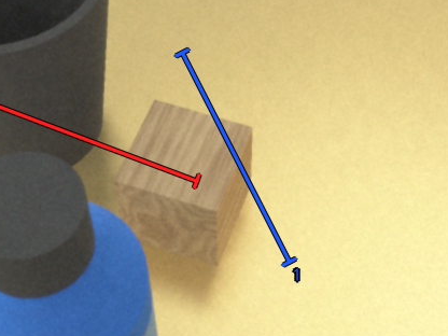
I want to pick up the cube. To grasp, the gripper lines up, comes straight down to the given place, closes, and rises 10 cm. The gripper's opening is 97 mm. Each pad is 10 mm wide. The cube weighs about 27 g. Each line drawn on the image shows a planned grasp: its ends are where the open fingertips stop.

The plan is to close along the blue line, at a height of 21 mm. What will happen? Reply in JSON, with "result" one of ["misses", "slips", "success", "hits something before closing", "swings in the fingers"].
{"result": "slips"}
